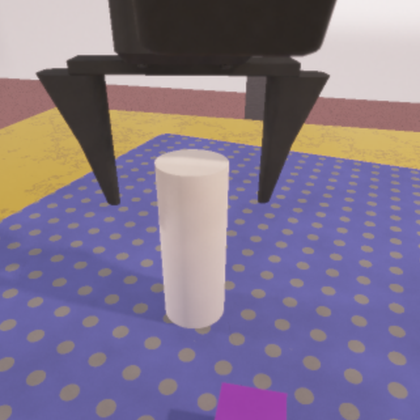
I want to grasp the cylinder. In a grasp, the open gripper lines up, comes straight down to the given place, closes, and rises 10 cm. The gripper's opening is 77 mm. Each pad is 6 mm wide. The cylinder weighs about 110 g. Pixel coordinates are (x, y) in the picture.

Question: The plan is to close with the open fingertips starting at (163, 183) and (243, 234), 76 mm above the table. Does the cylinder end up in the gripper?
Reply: Yes
